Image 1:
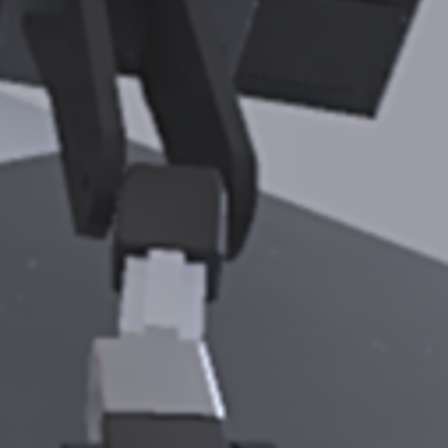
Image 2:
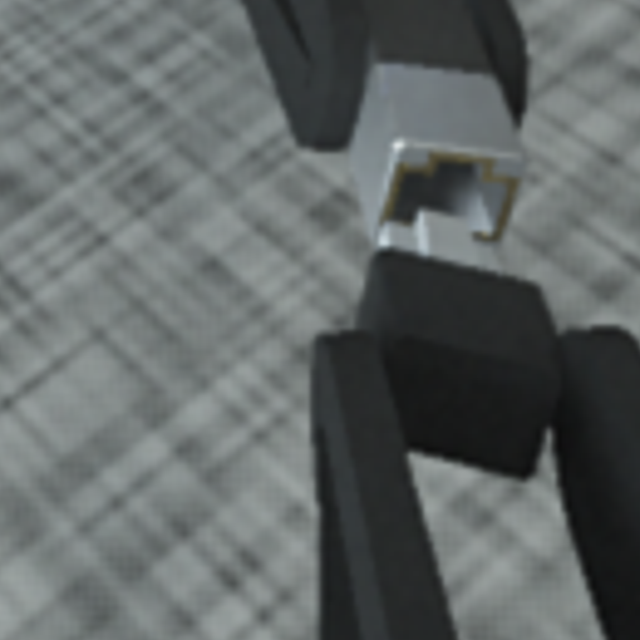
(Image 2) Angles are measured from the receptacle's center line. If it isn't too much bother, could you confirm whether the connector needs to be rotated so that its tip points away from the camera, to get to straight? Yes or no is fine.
No
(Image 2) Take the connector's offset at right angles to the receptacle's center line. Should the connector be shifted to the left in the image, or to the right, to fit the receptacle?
It should be shifted to the right.
